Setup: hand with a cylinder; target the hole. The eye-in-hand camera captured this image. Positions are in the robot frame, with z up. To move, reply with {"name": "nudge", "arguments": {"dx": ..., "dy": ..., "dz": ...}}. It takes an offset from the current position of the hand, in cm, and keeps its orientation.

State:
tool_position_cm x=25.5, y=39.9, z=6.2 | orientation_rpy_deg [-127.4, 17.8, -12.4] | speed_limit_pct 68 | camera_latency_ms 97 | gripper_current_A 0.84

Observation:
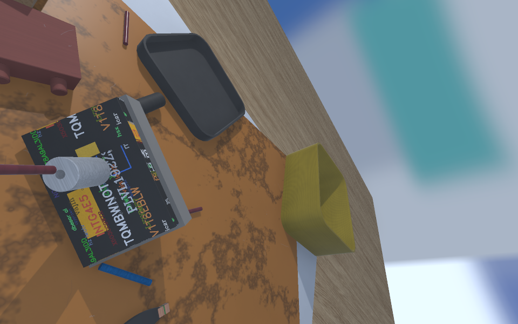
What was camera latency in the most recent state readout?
97 ms
